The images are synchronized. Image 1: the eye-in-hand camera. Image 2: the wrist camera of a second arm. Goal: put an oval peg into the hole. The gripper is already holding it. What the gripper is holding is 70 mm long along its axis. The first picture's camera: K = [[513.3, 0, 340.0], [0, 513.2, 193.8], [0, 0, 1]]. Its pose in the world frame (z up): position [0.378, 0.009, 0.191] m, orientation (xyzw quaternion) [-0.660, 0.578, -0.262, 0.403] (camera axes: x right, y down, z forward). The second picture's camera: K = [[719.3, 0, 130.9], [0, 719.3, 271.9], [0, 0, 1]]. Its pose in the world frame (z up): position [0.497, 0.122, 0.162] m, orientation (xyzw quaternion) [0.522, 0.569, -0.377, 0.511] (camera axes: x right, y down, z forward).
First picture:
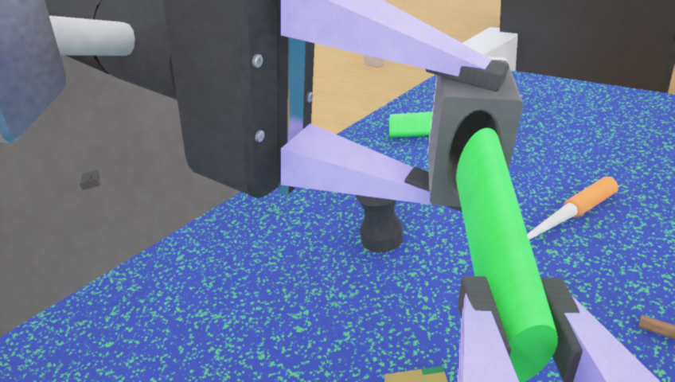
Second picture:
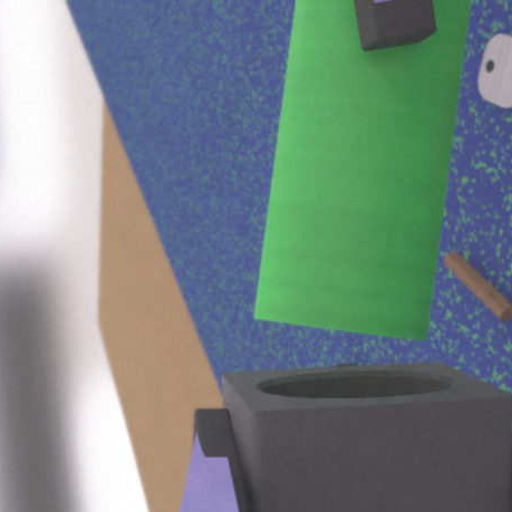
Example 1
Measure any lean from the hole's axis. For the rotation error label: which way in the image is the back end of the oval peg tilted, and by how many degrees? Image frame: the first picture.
Right, 3°

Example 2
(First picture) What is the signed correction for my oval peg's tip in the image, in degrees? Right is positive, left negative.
3°

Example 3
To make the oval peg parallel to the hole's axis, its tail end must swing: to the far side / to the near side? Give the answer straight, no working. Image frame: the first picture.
near side

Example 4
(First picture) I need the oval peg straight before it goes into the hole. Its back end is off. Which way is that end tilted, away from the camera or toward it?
Away from the camera.

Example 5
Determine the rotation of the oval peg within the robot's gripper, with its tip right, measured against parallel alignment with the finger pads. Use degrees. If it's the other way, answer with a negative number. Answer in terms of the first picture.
-1

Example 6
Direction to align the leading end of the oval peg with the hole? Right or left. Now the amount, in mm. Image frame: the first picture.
left, 1.0 mm

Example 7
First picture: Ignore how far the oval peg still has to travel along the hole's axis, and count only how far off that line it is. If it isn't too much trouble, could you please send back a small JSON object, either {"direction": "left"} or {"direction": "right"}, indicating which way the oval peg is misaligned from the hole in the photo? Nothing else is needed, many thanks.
{"direction": "right"}

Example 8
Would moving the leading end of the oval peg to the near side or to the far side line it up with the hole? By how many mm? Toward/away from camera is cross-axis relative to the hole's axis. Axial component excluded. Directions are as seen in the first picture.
far side, 2.9 mm

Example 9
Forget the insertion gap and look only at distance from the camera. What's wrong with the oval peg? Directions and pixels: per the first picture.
Too close to the camera.
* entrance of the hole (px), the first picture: (473, 156)
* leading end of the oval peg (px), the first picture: (477, 165)
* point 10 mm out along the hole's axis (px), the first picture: (475, 172)
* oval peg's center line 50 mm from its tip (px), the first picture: (507, 290)
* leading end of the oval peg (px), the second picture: (340, 329)
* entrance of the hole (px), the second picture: (356, 383)
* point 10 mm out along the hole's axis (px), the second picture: (356, 330)
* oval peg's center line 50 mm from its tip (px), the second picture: (375, 61)
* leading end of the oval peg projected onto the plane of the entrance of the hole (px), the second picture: (340, 384)
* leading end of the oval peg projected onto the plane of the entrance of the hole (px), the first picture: (474, 149)

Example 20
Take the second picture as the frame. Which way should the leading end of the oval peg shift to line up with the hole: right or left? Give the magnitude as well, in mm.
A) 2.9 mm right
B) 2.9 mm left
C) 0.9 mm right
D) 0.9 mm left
A

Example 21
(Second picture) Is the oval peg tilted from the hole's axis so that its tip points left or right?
left
